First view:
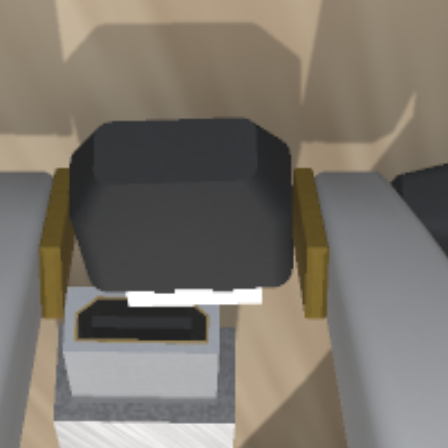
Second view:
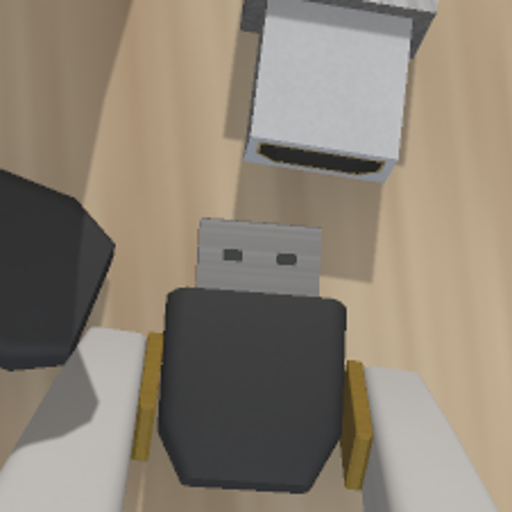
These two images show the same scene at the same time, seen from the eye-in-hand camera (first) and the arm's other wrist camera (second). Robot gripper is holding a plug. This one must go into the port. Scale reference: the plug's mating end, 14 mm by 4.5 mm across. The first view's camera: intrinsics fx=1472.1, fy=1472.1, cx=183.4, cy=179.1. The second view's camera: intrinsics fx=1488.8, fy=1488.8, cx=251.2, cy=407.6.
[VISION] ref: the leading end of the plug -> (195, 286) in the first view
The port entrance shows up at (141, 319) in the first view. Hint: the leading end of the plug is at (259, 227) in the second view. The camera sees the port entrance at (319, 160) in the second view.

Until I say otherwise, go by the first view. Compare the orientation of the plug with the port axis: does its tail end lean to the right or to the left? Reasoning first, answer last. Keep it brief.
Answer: Leading end at (195, 286)
30 mm back along its center line: (175, 152)
If it were straight, that would be at (198, 153)
The difference has a component of 23.0 px to the left
At about 11.35 px/mm, that's 23.0 / 11.35 = 2.0 mm
Its tail end leans asin(2.0 / 30) = 4° that way, so its leading end points to the right
Final answer: left
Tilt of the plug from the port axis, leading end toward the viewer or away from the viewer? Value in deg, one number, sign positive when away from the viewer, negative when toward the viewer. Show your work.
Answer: Leading end at (195, 286)
30 mm back along its center line: (175, 152)
If it were straight, that would be at (198, 153)
The difference has a component of 2.5 px away from the viewer
At about 10.02 px/mm, that's 2.5 / 10.02 = 0.2 mm
Its tail end leans asin(0.2 / 30) = 0° that way
Final answer: 0
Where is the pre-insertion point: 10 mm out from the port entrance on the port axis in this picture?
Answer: (139, 284)
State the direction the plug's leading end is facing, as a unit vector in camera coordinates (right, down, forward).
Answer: [0.07, 0.46, 0.89]
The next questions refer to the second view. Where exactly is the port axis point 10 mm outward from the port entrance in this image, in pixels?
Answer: (309, 240)
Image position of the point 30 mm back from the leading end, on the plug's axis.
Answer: (245, 483)
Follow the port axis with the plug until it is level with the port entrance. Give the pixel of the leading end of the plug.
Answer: (268, 153)
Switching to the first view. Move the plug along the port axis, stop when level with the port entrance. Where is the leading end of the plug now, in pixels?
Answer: (195, 318)
